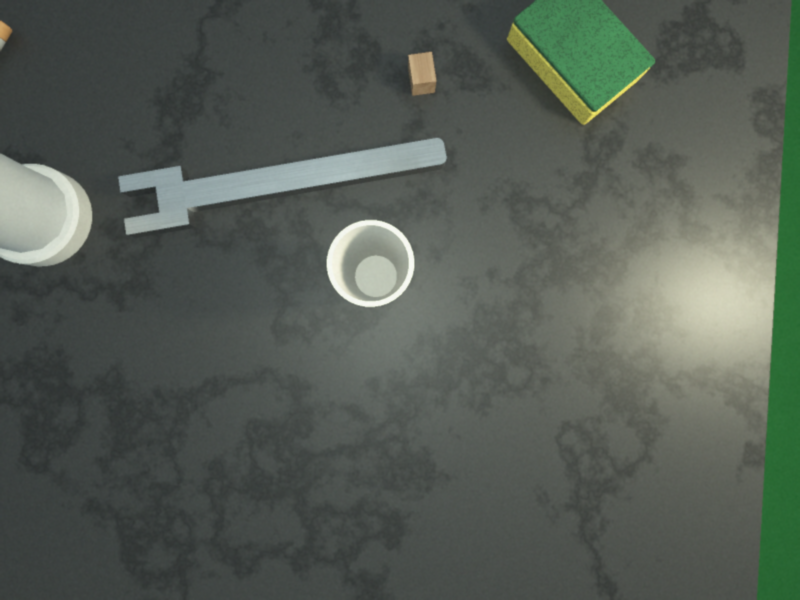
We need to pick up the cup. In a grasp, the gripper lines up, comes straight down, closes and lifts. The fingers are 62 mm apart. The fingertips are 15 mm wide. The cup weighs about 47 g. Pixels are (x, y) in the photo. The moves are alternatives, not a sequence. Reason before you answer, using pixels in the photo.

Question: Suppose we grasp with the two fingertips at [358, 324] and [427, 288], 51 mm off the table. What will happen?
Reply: Way in: clear.
The fingers overlap it by 32 mm from their tips.
They meet a corner or a slope.
That's too steep for friction to hold.
Answer: It slips out as the fingers close.

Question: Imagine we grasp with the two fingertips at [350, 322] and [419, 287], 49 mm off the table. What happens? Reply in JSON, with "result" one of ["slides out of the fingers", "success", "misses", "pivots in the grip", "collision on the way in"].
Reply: Way in: clear.
The fingers overlap it by 34 mm from their tips.
They meet a corner or a slope.
That's too steep for friction to hold.
Answer: {"result": "slides out of the fingers"}
